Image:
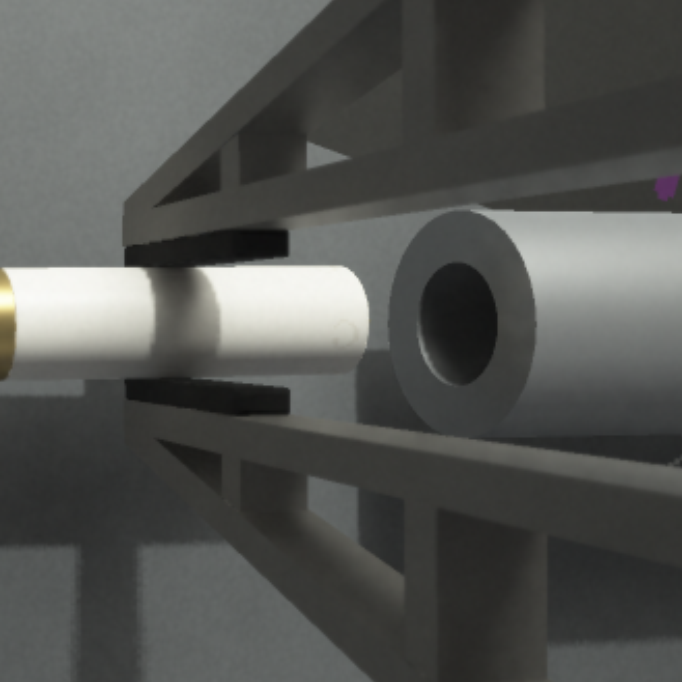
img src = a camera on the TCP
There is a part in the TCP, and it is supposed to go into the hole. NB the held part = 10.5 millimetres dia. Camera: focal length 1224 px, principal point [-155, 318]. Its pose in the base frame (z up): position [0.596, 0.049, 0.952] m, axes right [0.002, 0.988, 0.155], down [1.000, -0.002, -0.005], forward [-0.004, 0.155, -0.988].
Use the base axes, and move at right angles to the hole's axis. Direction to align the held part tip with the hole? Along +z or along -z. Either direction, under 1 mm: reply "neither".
+z

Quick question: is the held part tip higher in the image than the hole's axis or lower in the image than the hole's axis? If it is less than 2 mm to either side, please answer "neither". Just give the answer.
neither

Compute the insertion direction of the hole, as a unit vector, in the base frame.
[0.00, 1.00, 0.00]

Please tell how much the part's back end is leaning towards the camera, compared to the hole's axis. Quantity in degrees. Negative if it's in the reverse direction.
-1

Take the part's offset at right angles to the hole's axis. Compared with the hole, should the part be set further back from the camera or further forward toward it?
Further forward

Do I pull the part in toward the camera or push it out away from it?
Pull it in toward the camera, 2.8 mm.

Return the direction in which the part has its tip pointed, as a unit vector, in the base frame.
[-0.01, 1.00, 0.02]
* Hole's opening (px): [455, 324]
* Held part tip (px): [342, 320]
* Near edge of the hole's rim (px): [497, 324]
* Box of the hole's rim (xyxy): [417, 262, 497, 386]
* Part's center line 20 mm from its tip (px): [144, 322]
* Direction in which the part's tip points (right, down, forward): [0.99, -0.01, 0.13]
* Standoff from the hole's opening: 1.00 cm
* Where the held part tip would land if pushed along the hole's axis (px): [437, 320]
